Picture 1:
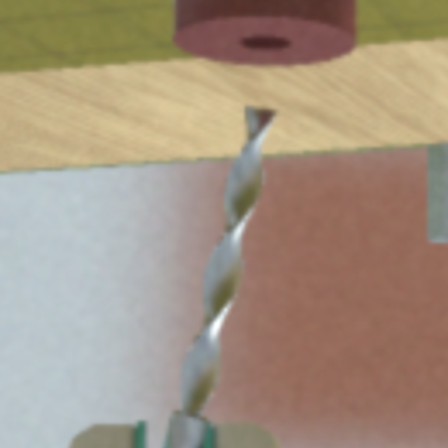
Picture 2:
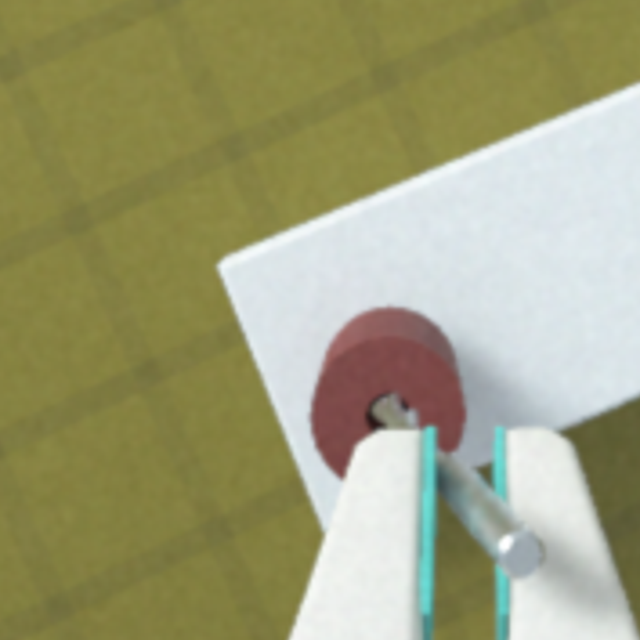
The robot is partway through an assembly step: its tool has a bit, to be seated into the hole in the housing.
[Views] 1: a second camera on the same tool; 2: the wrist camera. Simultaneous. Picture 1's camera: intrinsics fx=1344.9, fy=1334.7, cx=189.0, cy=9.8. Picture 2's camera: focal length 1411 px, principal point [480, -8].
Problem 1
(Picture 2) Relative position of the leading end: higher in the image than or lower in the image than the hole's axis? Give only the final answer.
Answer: Higher

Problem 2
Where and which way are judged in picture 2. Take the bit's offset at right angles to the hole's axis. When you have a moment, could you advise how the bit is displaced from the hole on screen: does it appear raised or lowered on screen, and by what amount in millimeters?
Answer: Raised, 3 mm

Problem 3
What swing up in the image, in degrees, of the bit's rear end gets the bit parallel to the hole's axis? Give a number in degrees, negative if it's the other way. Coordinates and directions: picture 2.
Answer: 0
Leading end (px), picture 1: [261, 109]
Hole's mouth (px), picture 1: [264, 43]
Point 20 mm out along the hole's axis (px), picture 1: [259, 251]
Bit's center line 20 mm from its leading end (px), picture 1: [214, 314]
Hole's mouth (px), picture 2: [388, 415]
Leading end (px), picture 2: [387, 404]
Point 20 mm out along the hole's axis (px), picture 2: [385, 462]
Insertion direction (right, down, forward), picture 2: [-0.05, 0.07, 1.00]
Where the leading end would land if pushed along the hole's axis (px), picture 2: [388, 392]
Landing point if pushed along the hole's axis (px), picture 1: [263, 50]

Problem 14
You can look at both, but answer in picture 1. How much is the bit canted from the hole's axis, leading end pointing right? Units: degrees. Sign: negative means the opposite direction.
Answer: 11

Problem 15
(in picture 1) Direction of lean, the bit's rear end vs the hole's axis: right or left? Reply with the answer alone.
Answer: Left
